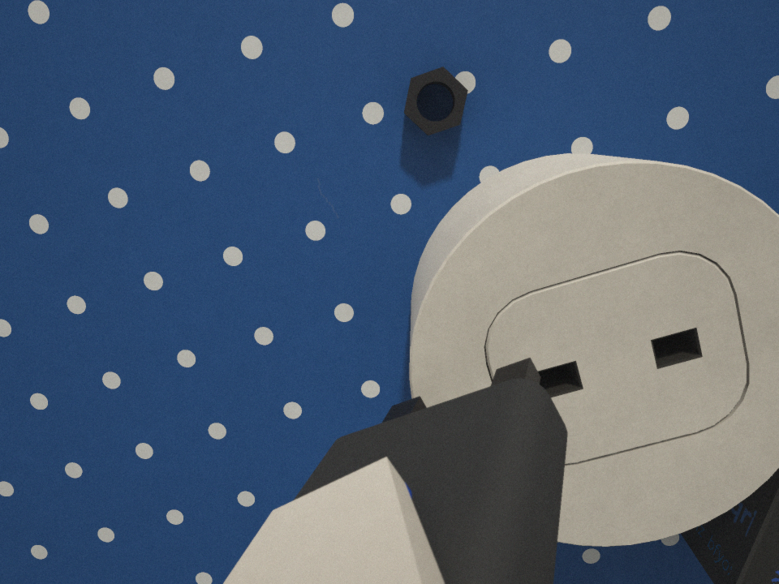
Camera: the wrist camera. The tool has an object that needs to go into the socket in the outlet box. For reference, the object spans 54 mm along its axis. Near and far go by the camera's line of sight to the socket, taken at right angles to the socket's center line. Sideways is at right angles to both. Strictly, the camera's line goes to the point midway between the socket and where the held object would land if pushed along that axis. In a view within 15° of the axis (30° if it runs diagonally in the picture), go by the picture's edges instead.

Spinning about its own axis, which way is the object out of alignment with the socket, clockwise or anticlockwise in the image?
It's out anticlockwise.

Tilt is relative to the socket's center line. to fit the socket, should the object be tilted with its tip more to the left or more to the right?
left

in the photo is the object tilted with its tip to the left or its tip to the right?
right

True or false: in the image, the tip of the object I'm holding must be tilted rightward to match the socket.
False

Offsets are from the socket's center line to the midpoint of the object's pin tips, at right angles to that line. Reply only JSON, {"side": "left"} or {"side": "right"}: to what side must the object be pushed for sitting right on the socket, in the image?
{"side": "right"}

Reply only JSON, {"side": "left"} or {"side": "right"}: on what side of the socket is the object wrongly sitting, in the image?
{"side": "left"}

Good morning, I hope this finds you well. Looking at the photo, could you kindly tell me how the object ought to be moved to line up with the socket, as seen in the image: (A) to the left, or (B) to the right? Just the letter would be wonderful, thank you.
B
